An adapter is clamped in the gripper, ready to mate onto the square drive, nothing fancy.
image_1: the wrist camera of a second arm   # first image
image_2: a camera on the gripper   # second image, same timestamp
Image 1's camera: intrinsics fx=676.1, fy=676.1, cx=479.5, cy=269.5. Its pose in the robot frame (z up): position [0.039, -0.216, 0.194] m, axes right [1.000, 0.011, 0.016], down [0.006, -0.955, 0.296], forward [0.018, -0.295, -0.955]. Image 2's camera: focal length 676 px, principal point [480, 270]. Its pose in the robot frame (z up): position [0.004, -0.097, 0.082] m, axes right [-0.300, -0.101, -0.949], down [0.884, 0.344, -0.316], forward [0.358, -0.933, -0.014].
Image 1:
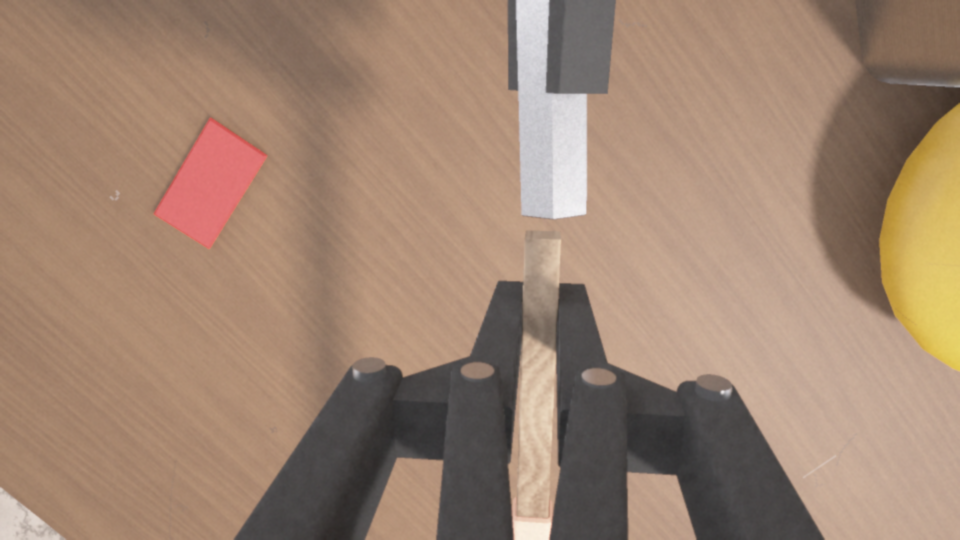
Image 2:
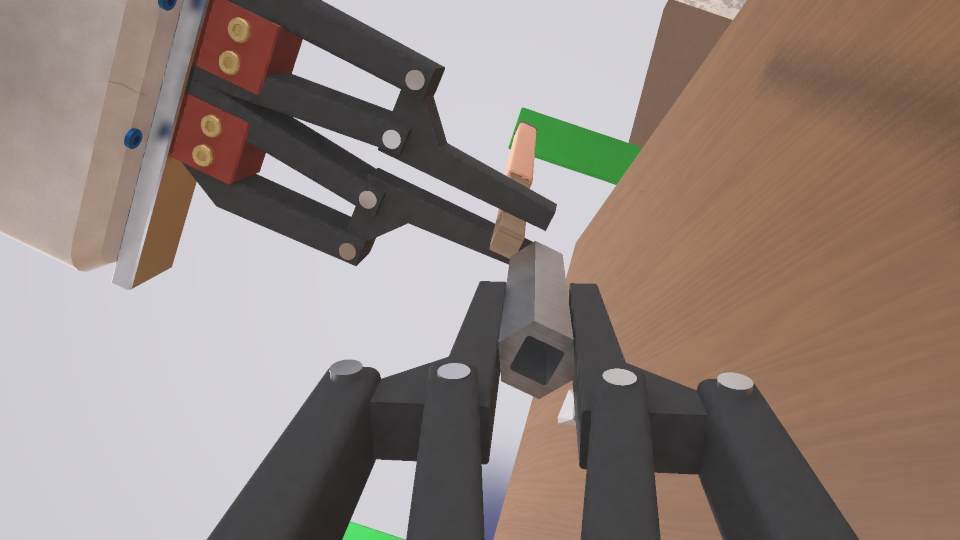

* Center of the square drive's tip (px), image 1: [542, 234]
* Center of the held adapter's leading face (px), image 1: [553, 212]
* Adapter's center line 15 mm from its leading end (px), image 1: [553, 132]
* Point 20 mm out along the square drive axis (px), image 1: [547, 120]
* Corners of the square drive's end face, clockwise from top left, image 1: [525, 230], [560, 231], [561, 239], [524, 238]
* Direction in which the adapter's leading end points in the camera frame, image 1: [0.04, 0.96, 0.29]
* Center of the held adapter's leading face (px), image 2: [537, 269]
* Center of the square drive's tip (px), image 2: [506, 243]
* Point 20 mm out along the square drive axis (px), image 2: [501, 273]
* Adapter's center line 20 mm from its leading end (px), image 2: [537, 298]
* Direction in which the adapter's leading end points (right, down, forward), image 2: [0.08, -0.30, 0.95]
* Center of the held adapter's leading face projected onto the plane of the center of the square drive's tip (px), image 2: [537, 265]
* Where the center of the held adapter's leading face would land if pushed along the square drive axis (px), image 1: [553, 224]

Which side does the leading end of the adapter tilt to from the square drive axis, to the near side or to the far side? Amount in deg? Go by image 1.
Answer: 1 degree to the far side

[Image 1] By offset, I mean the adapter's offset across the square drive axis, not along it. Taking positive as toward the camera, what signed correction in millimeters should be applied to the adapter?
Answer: +8.7 mm

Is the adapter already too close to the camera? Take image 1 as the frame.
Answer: No

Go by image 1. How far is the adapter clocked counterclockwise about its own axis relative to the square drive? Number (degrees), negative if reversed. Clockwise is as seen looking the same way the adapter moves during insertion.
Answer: -1

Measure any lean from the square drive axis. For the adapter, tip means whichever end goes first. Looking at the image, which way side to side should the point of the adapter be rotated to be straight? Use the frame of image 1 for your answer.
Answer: Left

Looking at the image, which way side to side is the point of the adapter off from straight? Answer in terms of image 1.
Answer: Right

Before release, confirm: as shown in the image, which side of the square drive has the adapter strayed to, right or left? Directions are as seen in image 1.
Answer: Right
